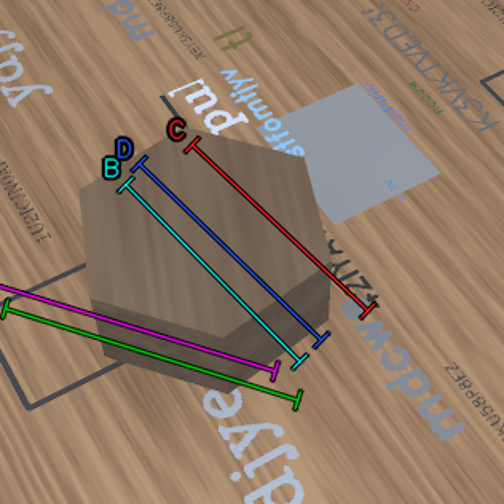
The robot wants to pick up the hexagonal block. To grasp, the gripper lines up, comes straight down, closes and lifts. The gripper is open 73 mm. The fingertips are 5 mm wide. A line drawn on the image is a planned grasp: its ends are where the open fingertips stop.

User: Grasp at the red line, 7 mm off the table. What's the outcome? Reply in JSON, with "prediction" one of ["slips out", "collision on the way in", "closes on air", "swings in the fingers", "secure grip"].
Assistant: {"prediction": "slips out"}
